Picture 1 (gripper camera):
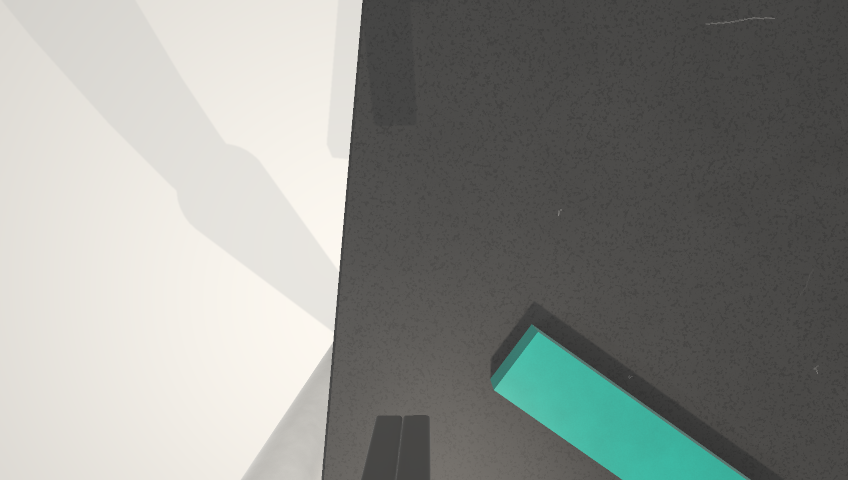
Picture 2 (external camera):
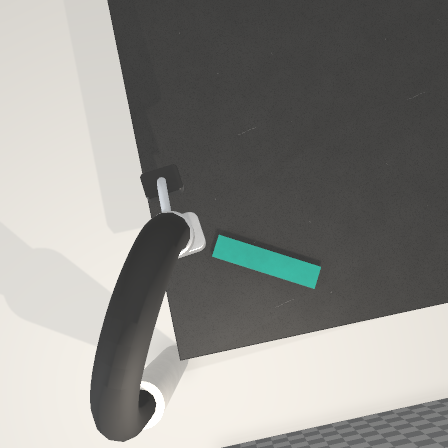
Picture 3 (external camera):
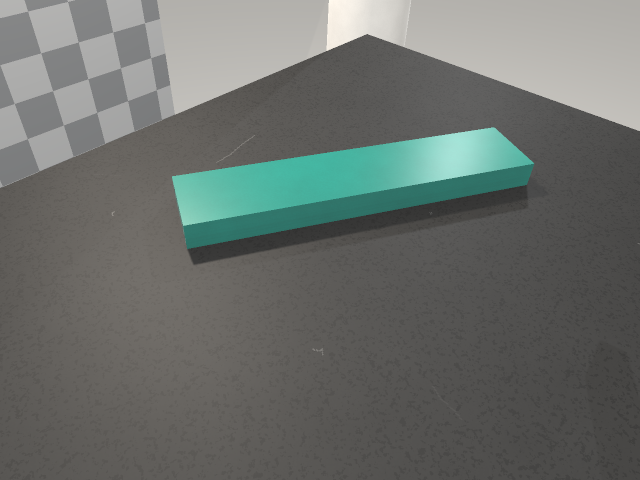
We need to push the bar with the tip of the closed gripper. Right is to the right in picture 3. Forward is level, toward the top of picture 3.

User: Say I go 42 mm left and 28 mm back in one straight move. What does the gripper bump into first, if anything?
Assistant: Nothing
